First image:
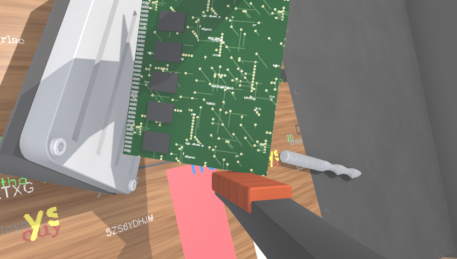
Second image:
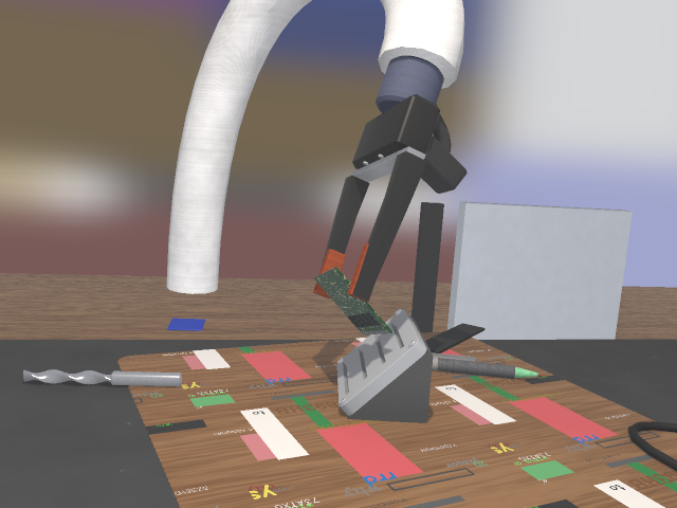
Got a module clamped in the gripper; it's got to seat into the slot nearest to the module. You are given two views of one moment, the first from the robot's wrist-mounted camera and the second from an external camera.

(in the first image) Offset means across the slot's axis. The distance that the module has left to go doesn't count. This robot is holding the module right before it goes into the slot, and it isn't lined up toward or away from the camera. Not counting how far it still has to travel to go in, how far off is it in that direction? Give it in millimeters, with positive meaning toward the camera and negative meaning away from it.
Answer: +5.5 mm

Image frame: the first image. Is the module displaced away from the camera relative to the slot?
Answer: No

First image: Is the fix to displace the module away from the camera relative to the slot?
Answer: Yes

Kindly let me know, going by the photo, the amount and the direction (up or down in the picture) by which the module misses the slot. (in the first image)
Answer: Up, 2.9 mm

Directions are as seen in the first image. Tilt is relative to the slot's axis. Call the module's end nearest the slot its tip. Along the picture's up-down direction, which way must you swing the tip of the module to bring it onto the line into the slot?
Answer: Downward

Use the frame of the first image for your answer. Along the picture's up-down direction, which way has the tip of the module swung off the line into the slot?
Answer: Upward

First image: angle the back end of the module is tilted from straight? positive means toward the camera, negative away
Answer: +2.2°

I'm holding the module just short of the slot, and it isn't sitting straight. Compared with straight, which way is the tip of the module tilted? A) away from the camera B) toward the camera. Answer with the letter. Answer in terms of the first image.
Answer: A

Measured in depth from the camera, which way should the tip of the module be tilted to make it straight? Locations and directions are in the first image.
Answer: Toward the camera

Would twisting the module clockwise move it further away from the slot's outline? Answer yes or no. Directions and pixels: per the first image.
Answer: No

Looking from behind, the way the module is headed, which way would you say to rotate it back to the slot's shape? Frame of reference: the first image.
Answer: Clockwise.

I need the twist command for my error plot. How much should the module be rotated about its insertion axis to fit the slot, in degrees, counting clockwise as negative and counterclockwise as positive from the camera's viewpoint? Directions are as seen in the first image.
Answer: -21.3°
